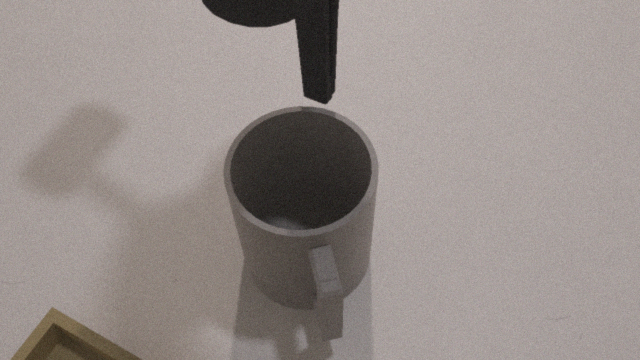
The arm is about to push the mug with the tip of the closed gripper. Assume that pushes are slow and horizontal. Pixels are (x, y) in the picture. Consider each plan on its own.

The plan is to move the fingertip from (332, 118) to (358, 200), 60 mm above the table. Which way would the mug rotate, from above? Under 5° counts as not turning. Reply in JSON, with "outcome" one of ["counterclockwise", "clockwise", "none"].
{"outcome": "clockwise"}

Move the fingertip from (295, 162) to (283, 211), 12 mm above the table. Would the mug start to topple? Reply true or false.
false

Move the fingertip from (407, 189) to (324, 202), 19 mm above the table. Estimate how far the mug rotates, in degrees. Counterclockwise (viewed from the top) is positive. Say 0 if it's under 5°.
25

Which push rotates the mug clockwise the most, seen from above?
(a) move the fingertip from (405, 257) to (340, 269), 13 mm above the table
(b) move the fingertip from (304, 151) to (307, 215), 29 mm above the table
(a)
